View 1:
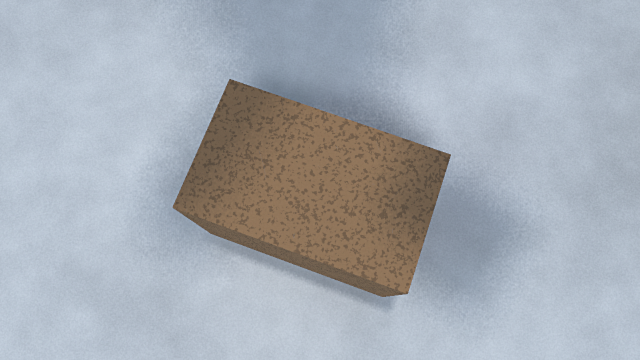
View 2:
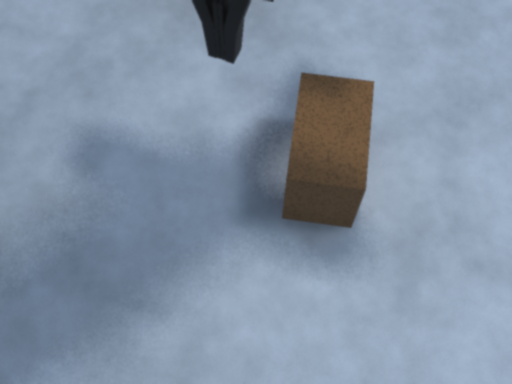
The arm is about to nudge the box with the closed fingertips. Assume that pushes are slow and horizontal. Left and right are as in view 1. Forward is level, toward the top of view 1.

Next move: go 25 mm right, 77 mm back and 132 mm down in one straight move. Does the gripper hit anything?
Yes
